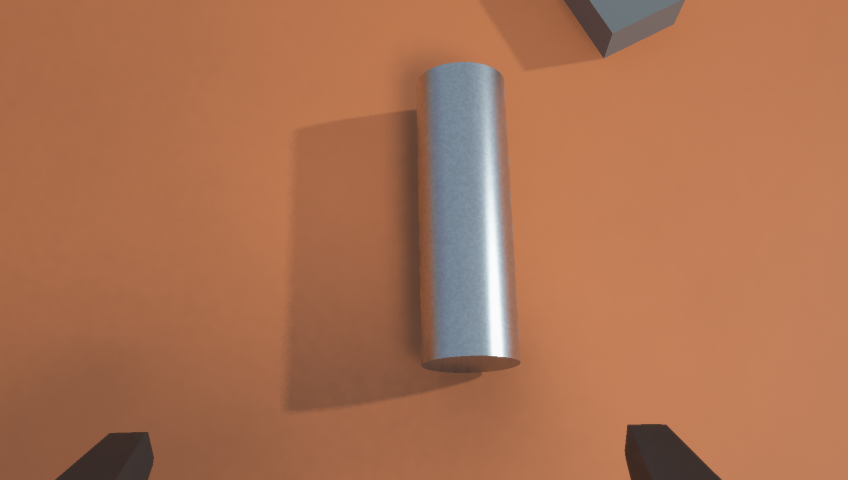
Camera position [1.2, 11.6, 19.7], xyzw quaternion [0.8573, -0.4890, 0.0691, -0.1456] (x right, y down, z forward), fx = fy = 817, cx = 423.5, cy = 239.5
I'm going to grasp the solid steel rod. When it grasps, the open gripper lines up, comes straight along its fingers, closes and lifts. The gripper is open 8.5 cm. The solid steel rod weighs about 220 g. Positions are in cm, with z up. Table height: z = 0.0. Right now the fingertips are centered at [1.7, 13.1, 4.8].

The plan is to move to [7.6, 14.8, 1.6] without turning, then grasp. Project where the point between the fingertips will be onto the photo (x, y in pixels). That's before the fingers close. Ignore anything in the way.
[466, 194]

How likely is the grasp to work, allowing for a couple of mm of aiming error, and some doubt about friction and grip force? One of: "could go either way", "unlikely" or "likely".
could go either way

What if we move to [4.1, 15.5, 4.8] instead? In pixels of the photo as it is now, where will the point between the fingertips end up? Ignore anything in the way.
[344, 265]

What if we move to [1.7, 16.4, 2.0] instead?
[265, 371]
